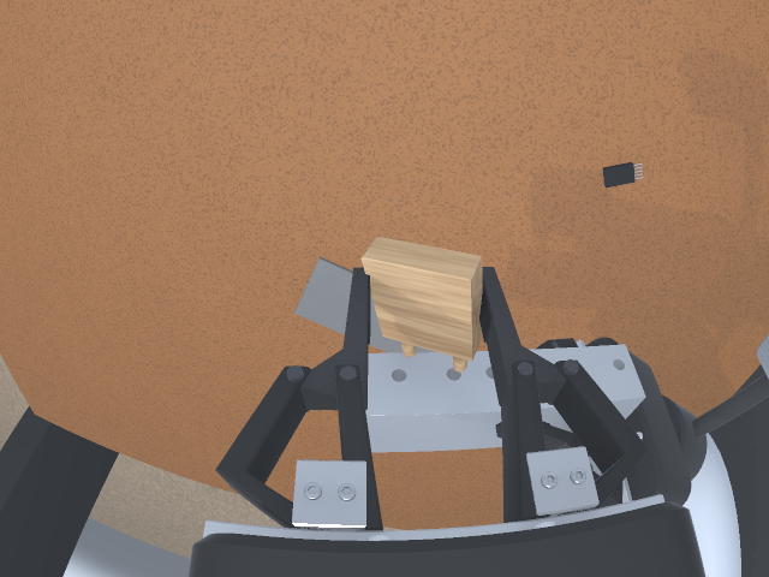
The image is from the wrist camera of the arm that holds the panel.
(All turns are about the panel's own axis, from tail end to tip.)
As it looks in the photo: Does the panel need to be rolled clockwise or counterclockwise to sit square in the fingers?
counterclockwise
